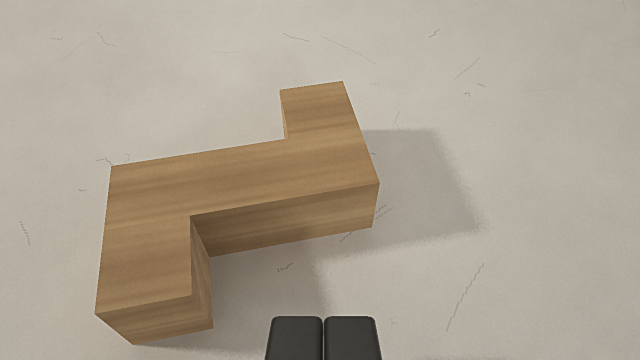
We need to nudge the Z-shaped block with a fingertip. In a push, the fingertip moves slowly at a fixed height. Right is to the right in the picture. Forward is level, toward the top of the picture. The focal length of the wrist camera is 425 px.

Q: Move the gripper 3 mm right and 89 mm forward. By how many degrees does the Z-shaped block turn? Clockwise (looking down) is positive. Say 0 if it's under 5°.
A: -46

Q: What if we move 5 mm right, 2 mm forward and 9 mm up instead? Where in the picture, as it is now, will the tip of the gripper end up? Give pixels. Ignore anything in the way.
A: [342, 329]

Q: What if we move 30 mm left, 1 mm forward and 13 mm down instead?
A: [214, 356]
